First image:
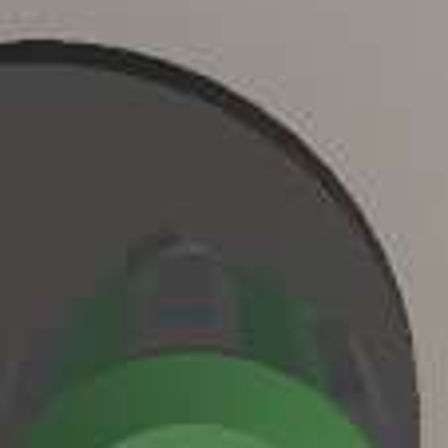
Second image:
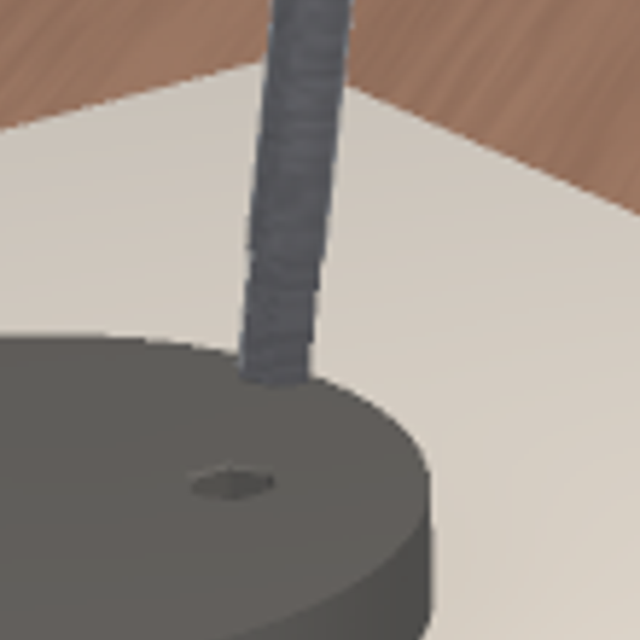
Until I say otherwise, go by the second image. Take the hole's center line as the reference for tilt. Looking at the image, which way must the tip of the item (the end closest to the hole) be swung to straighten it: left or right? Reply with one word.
right

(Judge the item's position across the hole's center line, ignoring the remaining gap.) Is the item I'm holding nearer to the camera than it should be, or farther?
It's nearer than it should be.

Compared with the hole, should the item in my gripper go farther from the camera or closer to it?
It should go farther from the camera.

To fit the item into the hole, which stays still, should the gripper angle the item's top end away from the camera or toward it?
Angle the top end 4 degrees toward the camera.

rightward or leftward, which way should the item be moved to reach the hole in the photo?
leftward

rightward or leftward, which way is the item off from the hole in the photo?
rightward

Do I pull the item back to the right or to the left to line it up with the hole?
left
